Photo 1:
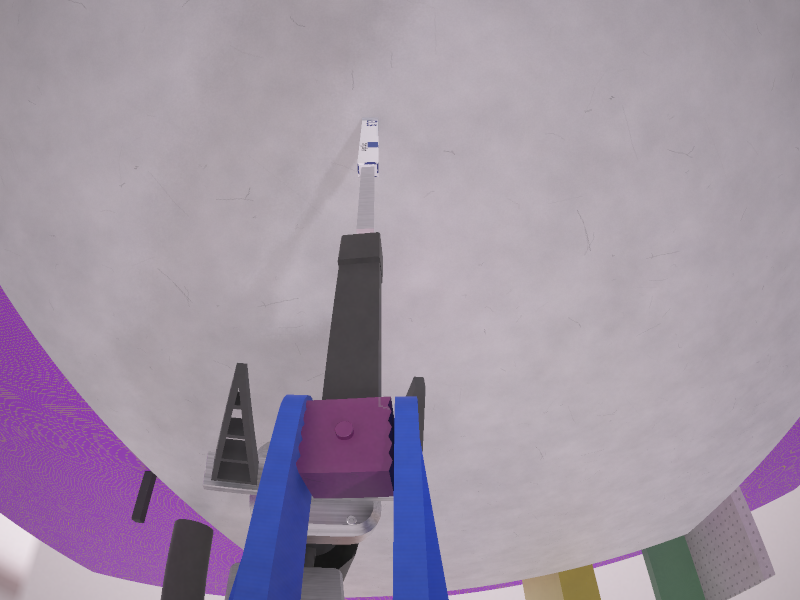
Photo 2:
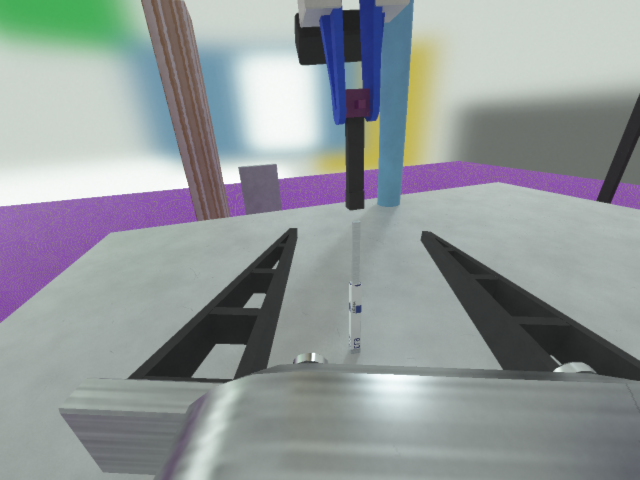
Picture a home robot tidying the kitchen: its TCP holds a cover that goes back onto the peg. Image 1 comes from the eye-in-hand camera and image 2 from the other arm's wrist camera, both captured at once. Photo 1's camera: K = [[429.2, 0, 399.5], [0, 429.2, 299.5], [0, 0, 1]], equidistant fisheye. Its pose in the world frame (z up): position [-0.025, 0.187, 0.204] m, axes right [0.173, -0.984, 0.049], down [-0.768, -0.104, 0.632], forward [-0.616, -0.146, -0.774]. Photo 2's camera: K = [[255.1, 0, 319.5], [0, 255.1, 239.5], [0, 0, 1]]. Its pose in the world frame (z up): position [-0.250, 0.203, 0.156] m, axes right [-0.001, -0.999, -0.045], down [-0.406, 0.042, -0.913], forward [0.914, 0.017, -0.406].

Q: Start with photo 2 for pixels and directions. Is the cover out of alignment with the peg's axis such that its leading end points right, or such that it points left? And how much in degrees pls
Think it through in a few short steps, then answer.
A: Leading end at (354, 208)
50 mm back along its center line: (354, 125)
If it were straight, that would be at (355, 125)
The difference has a component of 1.1 px left
At about 1.73 px/mm, that's 1.1 / 1.73 = 0.6 mm
Its tail end leans asin(0.6 / 50) = 1° that way, so its leading end points right
Answer: Right, 1°
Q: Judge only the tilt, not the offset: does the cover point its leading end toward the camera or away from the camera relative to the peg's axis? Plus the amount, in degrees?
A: Away, 1°
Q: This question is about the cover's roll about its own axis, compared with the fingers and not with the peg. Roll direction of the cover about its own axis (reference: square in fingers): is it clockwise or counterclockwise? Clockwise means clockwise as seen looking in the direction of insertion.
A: Counterclockwise
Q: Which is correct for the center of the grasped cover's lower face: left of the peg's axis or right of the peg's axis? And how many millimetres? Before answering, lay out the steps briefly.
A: Leading end at (354, 208), peg at (356, 221)
Gap along the axis ≈ 9.3 mm
Pushed straight on, it lands at (354, 221)
Its miss has a component of 1.5 px left
Scale that way ≈ 1.49 px/mm
Offset = 1.5 / 1.49 = 1.0 mm
Answer: Left, 1.0 mm
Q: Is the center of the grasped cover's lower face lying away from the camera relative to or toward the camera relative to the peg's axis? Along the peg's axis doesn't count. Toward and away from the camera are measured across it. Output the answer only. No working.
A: Away
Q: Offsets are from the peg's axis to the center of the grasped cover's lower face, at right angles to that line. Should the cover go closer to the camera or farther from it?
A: Closer
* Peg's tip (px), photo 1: (365, 233)
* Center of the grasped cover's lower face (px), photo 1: (362, 246)
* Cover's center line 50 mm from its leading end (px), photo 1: (352, 396)
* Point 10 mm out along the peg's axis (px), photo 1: (364, 251)
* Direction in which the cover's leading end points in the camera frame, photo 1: [-0.03, -0.64, 0.76]
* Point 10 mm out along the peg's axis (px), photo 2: (356, 207)
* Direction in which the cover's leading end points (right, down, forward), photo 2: [0.06, 0.90, 0.42]
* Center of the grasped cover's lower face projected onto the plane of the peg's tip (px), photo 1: (363, 229)
